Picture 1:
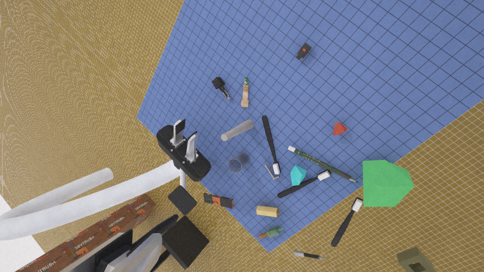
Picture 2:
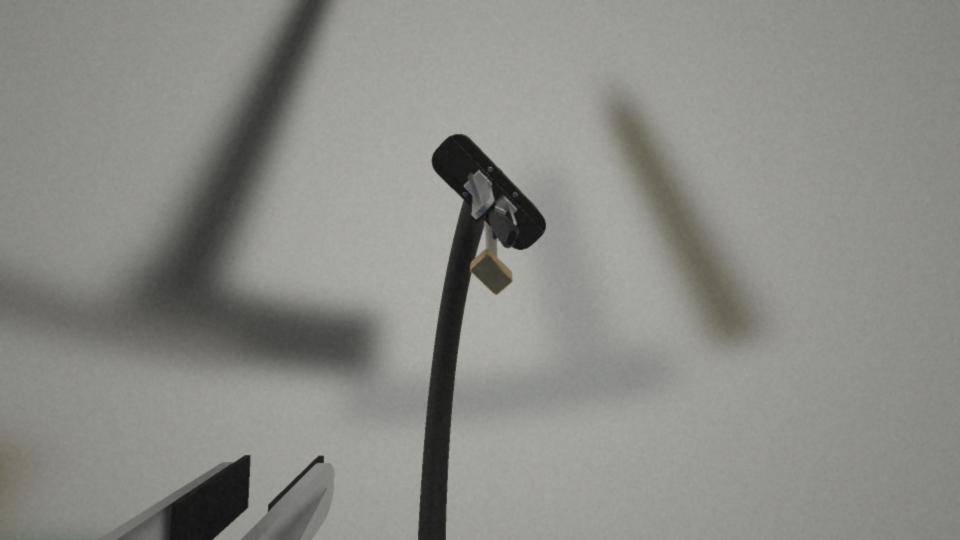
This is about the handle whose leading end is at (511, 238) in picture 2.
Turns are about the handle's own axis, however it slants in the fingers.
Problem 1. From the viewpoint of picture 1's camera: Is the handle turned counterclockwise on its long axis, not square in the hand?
No
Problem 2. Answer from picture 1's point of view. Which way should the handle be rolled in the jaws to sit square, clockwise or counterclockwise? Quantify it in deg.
Counterclockwise, 24°
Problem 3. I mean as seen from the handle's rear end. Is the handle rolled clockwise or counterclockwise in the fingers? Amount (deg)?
Clockwise, 24°
